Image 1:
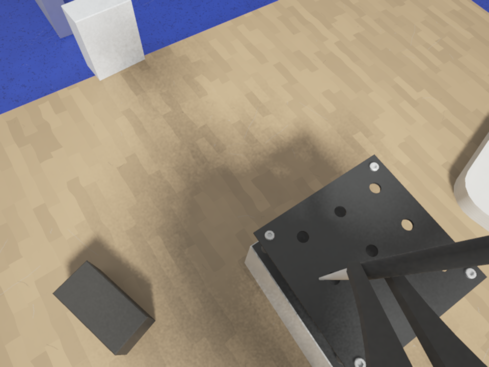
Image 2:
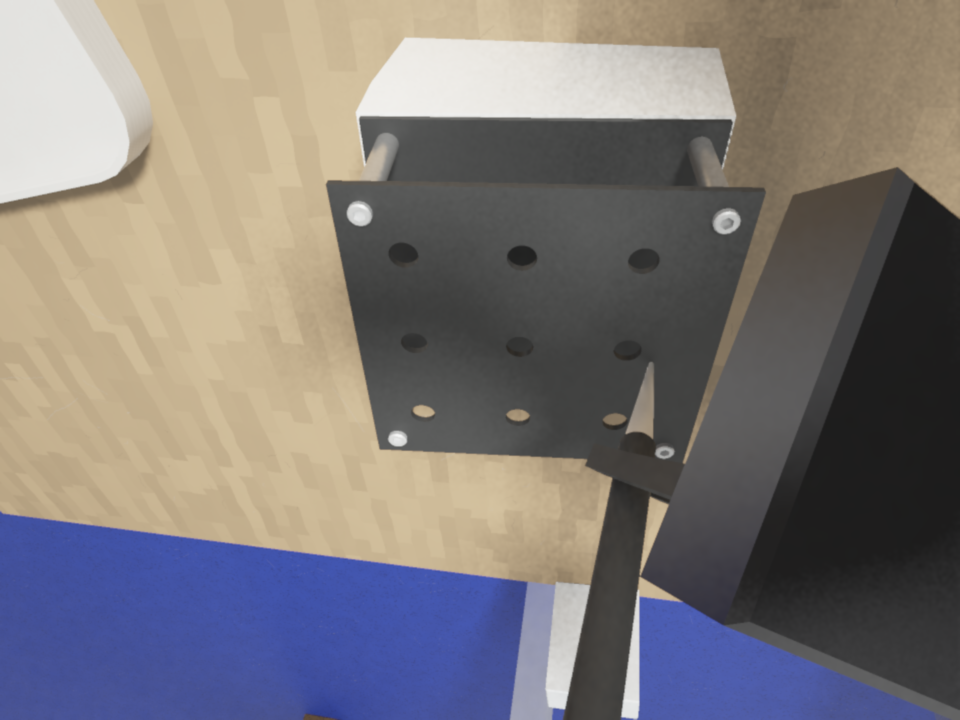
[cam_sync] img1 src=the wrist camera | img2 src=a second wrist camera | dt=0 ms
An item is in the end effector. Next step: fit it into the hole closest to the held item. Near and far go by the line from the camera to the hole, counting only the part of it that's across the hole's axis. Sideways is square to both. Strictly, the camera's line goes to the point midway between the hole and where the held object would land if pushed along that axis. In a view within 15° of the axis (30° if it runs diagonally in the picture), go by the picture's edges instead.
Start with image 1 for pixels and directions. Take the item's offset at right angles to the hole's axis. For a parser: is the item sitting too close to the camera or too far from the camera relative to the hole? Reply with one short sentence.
It is too close to the camera.

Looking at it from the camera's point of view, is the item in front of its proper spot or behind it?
front

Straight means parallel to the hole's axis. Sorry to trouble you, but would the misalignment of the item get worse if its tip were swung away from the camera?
No

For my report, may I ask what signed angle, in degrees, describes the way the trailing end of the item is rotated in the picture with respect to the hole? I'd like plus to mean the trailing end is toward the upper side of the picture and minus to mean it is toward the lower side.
-10°

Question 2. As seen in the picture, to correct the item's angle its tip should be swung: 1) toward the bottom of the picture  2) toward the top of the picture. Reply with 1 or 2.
1

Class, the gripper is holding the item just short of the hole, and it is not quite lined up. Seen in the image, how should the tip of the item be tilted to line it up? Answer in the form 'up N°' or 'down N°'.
down 10°
